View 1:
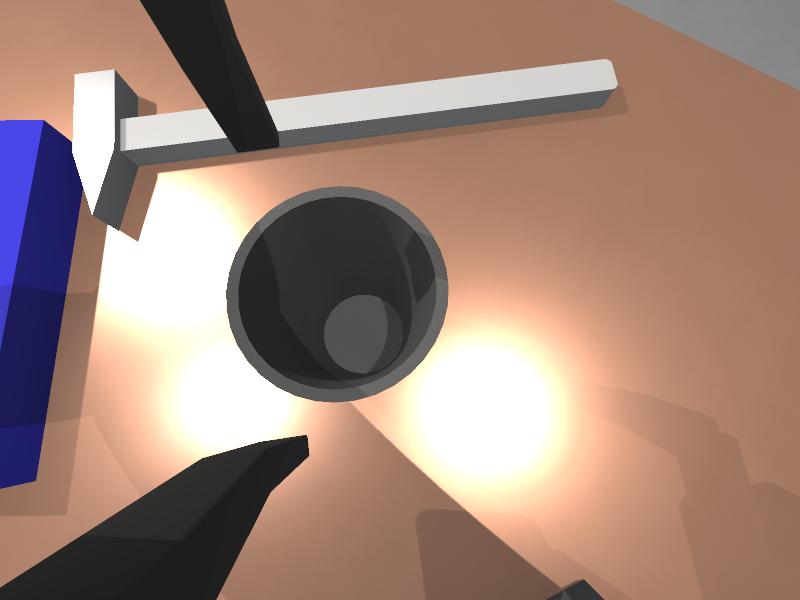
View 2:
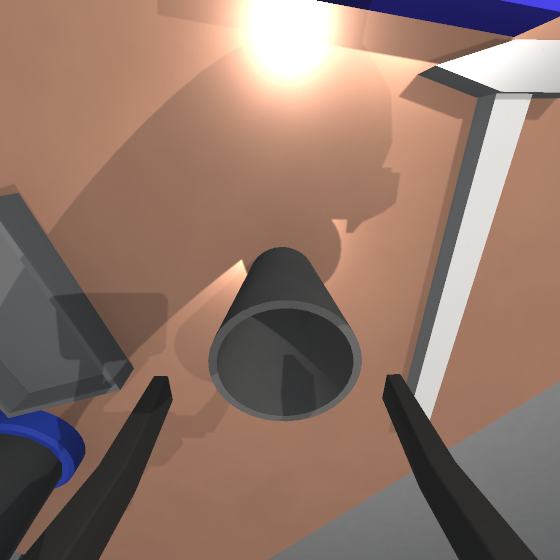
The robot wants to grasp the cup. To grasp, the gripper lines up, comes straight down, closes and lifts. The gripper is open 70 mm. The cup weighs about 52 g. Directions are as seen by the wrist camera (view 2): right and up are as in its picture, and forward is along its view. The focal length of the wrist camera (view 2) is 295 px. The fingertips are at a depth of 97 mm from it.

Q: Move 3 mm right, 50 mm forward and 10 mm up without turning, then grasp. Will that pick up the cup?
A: Yes

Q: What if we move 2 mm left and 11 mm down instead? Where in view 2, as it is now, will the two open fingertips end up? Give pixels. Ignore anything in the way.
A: [164, 423] and [378, 421]
